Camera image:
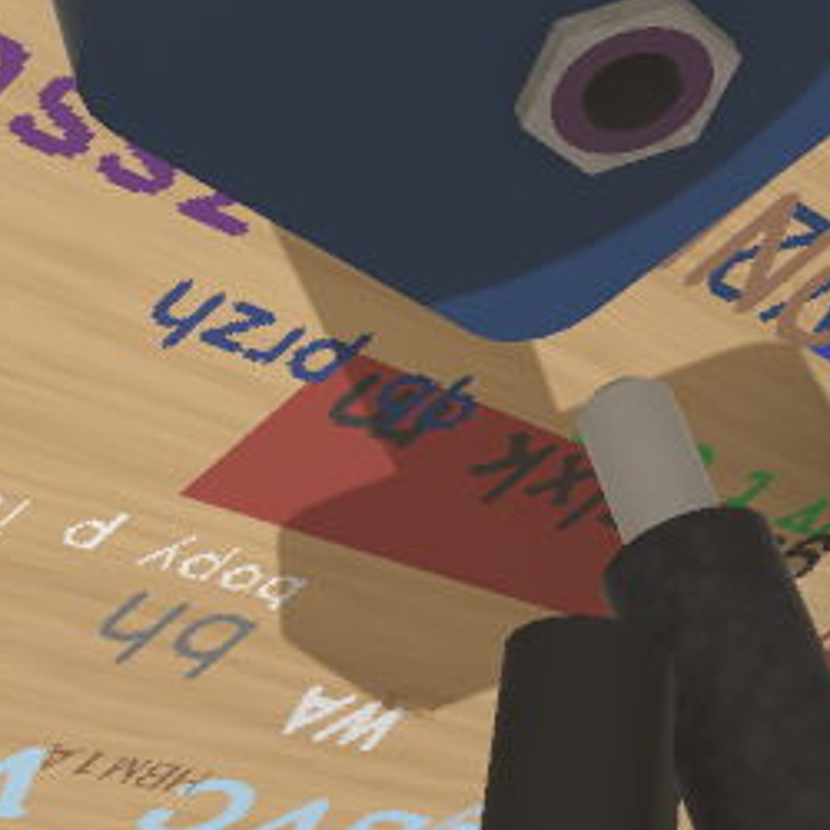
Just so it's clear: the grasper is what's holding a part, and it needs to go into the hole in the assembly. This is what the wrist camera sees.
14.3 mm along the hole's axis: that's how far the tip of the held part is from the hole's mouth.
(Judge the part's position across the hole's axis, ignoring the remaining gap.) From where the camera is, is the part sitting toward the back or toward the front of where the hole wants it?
back
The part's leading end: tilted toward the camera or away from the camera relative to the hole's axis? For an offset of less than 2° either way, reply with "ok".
ok
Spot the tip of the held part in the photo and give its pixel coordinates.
[620, 398]
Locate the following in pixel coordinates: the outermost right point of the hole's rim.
[681, 71]
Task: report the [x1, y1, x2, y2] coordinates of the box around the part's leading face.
[587, 376, 653, 420]
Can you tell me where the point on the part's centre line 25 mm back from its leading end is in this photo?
[782, 790]
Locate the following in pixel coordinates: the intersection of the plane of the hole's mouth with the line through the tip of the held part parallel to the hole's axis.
[541, 212]
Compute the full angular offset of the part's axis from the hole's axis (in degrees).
1°
